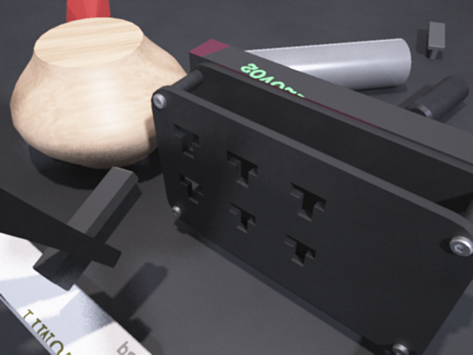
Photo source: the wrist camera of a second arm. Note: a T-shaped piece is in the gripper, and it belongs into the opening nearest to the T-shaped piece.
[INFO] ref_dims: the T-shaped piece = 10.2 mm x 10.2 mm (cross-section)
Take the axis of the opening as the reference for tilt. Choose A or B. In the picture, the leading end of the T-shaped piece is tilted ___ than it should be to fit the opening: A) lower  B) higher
B
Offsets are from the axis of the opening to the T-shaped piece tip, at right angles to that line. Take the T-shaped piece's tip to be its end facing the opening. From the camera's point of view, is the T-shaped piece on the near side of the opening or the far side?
The far side.
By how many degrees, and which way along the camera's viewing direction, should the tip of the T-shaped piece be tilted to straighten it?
9° away from the camera
